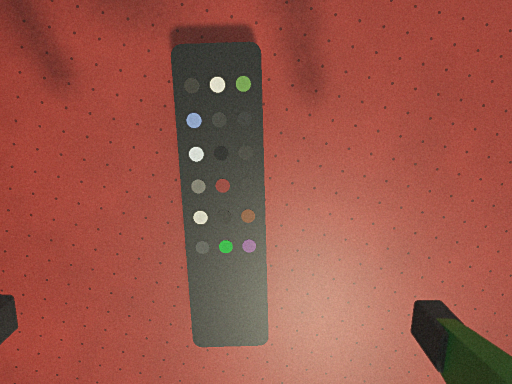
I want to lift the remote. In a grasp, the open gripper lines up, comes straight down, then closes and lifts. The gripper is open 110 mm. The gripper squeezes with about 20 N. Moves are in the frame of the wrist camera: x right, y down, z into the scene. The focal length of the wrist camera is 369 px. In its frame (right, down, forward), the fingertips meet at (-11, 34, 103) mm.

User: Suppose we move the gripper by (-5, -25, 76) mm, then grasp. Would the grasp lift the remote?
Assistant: No

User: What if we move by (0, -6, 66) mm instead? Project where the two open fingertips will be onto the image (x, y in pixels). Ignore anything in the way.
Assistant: (110, 251) and (351, 255)
